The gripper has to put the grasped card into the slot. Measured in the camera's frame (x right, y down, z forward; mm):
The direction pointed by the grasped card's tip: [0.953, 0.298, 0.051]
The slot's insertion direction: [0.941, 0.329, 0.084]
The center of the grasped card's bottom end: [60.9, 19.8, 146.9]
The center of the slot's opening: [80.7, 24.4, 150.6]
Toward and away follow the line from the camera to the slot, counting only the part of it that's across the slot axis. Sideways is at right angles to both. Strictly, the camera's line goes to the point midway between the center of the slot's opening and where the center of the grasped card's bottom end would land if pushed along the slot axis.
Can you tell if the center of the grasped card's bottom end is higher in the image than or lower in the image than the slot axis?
lower
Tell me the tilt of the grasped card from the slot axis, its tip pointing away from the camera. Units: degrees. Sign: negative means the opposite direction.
-2
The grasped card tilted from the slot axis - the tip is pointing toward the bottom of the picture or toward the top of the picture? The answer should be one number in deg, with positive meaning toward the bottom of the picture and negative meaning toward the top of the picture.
-2
